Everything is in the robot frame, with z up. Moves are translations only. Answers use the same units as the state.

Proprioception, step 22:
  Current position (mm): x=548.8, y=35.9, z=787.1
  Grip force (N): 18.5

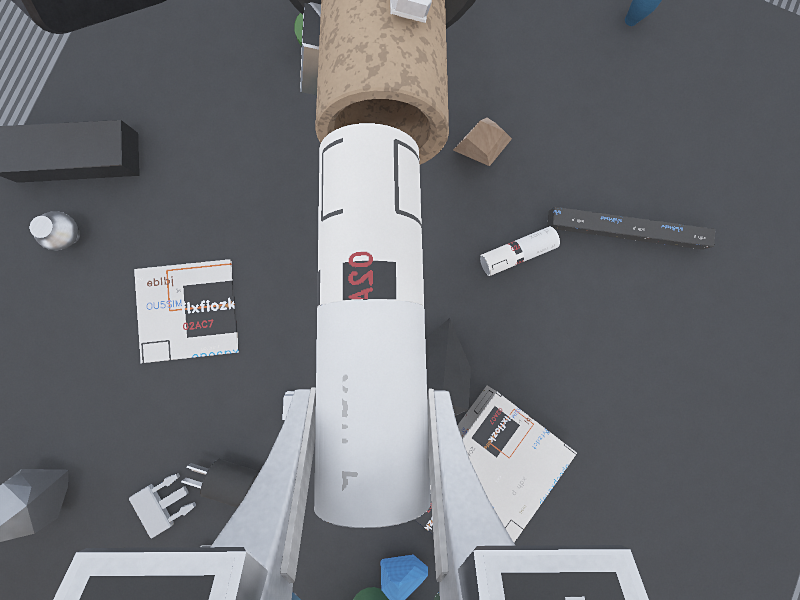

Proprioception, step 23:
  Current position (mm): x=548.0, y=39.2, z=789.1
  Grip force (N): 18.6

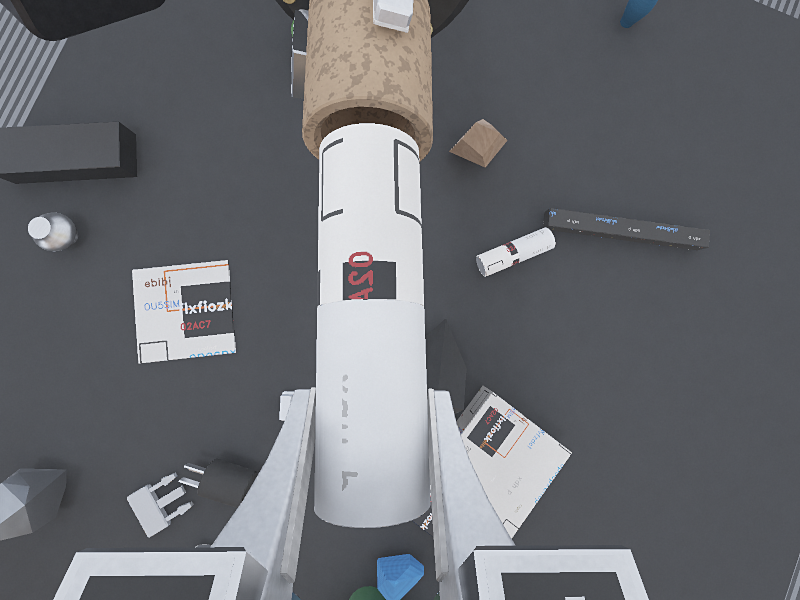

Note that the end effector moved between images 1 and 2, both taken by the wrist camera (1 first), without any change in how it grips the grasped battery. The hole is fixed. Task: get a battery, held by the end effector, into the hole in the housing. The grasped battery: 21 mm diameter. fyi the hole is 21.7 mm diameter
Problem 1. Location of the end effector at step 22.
x=548.8, y=35.9, z=787.1
